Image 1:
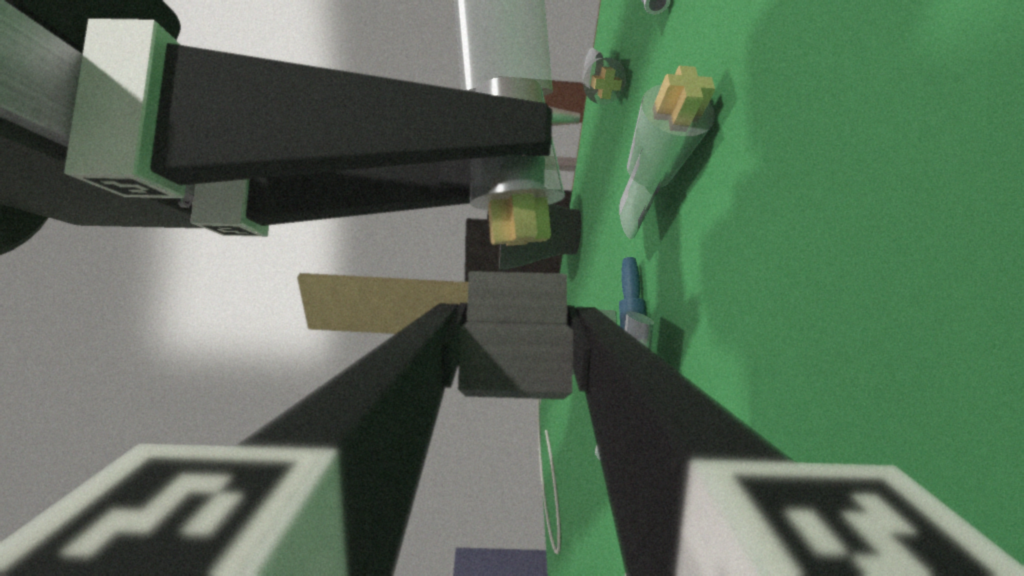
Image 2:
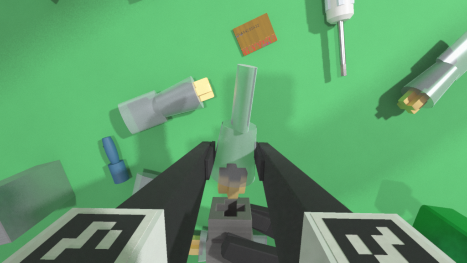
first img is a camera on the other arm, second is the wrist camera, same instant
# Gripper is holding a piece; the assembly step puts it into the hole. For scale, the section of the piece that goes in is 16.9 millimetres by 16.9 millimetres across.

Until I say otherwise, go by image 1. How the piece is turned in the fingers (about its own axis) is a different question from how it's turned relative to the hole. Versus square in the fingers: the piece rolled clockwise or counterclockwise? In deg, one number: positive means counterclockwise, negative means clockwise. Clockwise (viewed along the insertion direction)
+9.7
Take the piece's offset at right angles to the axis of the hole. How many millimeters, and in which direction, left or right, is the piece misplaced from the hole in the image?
1 mm, right
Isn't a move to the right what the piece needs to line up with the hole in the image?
No
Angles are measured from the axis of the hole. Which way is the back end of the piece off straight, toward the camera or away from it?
Toward the camera, by 5.8°.
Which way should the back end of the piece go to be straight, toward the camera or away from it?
Away from the camera, by 5.8°.
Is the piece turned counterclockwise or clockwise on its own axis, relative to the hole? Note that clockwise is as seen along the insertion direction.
counterclockwise
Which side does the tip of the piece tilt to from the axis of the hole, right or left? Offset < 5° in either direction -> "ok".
right
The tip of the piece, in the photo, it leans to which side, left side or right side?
right
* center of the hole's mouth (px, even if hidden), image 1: (517, 279)
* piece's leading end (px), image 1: (520, 241)
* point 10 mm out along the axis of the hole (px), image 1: (518, 246)
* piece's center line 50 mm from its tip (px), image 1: (506, 75)
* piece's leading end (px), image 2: (230, 190)
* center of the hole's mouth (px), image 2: (230, 207)
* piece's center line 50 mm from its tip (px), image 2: (240, 115)
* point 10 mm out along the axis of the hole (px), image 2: (230, 193)
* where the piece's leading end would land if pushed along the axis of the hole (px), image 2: (230, 206)
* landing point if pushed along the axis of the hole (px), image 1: (519, 279)
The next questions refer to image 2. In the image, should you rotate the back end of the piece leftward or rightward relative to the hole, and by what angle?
Leftward, 5.6°
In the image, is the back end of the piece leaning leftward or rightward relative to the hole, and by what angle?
Rightward, 5.6°
